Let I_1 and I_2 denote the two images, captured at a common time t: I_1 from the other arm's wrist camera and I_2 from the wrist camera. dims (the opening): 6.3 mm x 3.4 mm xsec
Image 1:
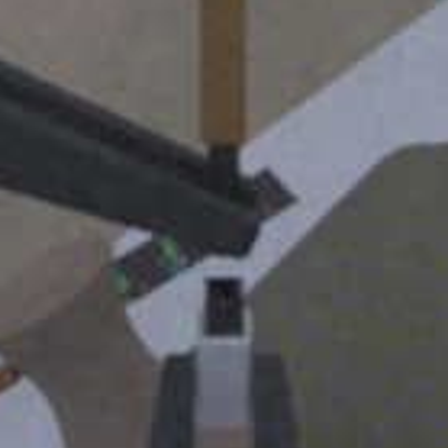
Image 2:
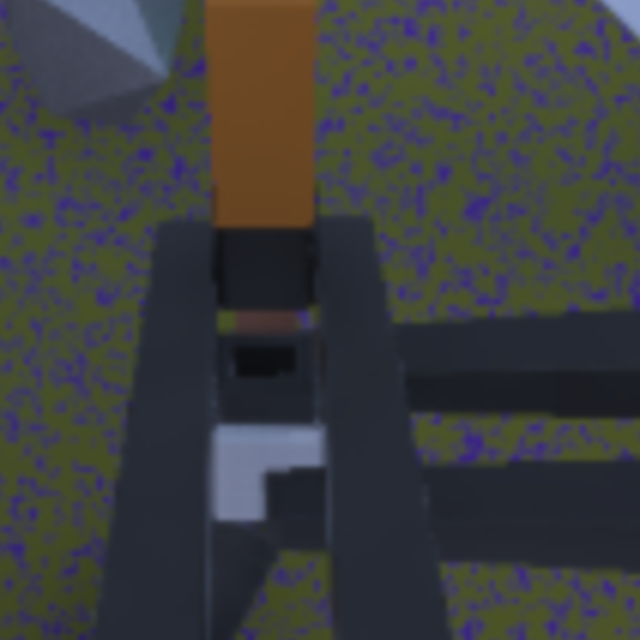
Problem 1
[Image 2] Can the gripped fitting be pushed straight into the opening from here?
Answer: Yes. It's lined up and straight, so slide it straight in.

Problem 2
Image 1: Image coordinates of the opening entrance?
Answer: (223, 288)

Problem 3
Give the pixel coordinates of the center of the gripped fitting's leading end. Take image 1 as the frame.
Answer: (224, 250)

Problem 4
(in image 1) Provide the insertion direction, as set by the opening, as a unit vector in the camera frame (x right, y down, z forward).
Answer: [0.00, 0.96, 0.30]

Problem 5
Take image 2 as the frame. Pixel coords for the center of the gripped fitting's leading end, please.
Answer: (266, 317)

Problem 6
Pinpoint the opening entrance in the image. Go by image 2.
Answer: (266, 358)

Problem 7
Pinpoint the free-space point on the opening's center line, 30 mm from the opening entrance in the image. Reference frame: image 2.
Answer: (263, 180)

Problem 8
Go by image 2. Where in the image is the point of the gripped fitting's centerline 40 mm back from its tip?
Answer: (261, 58)

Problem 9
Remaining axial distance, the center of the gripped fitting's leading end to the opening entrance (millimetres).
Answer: 7.3 mm

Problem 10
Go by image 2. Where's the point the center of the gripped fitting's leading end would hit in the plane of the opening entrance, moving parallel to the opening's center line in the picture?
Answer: (267, 358)

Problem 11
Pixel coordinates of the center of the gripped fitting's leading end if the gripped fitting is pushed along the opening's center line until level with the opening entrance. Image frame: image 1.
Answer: (224, 288)
